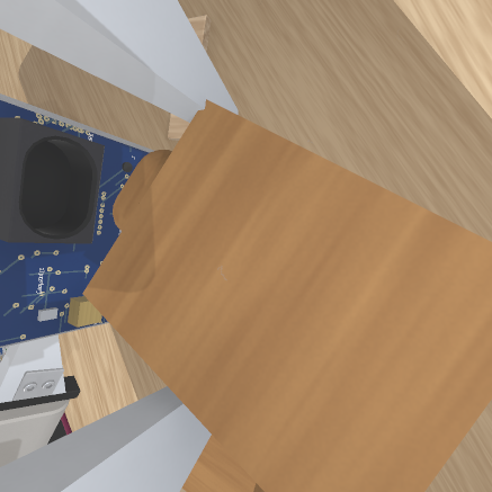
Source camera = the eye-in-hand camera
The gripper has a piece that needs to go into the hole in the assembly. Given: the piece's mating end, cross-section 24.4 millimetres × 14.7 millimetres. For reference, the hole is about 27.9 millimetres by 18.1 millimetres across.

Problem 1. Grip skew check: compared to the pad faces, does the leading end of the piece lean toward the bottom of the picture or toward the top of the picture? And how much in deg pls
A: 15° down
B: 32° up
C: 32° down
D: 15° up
B

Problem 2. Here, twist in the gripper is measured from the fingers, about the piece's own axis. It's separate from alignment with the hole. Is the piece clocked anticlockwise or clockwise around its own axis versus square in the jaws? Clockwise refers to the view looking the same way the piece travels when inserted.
Clockwise

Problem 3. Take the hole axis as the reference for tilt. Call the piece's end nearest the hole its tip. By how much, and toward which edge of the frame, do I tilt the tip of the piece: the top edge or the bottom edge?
20° toward the bottom edge

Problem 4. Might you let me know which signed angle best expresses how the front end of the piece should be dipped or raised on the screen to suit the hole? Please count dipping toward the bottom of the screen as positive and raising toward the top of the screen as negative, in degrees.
+20°

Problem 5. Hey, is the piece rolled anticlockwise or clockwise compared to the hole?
Clockwise

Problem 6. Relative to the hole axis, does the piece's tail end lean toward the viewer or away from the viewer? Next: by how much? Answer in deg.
1° away

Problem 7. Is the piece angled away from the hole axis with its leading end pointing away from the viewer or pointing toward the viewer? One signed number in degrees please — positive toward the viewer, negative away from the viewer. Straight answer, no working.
1

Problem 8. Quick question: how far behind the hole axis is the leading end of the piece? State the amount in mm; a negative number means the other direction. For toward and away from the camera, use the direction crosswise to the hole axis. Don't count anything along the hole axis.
4.3

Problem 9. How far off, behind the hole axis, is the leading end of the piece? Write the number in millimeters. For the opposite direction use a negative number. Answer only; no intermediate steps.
4.3
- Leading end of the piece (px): (148, 191)
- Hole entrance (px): (61, 189)
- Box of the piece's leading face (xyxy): [112, 150, 179, 228]
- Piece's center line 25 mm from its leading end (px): (214, 240)
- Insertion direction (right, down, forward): [-0.88, -0.21, 0.44]
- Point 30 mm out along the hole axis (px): (129, 203)
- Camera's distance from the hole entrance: 11.0 cm
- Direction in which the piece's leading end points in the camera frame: [-0.77, -0.53, 0.37]
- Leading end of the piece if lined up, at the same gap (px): (131, 203)
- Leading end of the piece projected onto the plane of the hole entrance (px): (78, 179)
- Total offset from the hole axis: 5.8 mm
